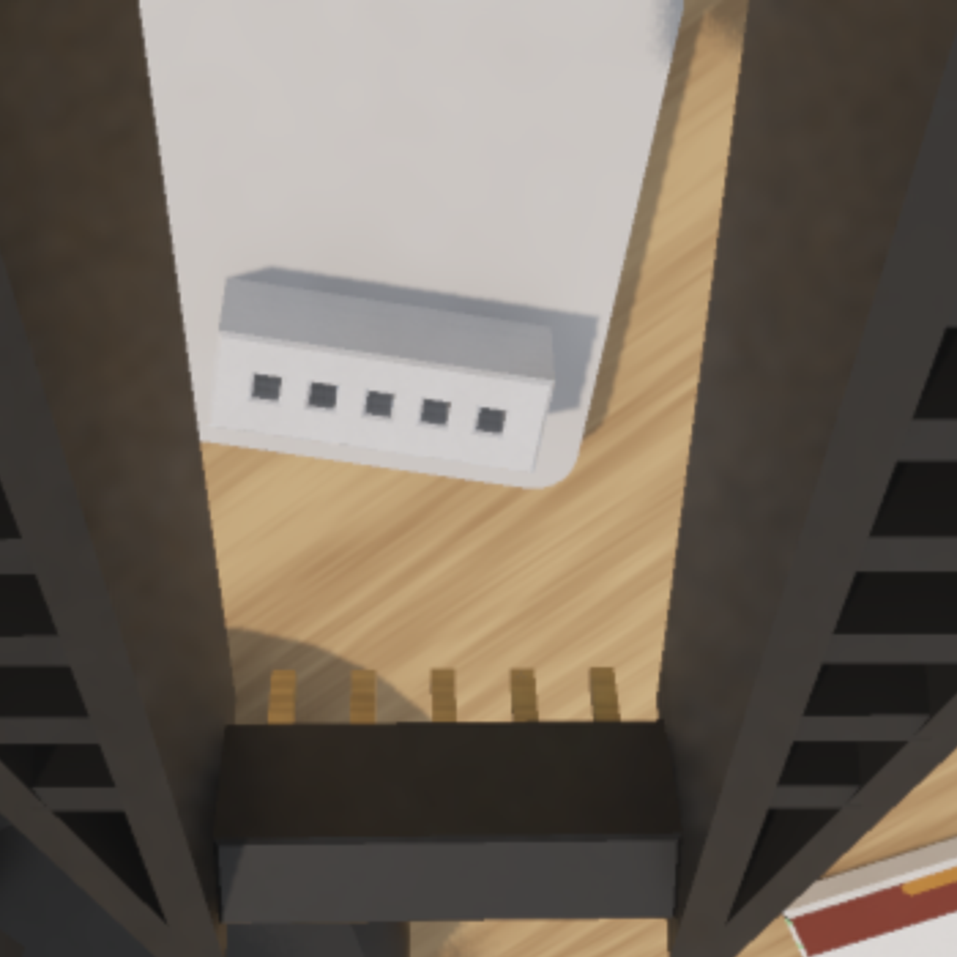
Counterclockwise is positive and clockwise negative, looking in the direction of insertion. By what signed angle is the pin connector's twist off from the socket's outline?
+10°
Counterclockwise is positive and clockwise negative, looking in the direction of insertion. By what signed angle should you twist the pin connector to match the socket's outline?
-10°
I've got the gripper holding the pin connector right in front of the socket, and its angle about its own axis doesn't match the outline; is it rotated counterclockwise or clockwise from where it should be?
It's rotated 10° counterclockwise from where it should be.
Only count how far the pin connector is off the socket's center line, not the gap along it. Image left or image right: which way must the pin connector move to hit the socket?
Image left
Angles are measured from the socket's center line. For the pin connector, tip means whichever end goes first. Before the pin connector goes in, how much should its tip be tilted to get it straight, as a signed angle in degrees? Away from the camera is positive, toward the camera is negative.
-4°
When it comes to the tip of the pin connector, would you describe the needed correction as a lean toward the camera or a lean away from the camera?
Toward
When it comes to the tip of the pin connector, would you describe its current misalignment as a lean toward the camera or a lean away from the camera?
Away
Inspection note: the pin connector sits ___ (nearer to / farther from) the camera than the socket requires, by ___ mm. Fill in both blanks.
Nearer to, 17.8 mm
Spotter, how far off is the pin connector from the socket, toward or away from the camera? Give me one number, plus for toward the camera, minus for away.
+17.8 mm
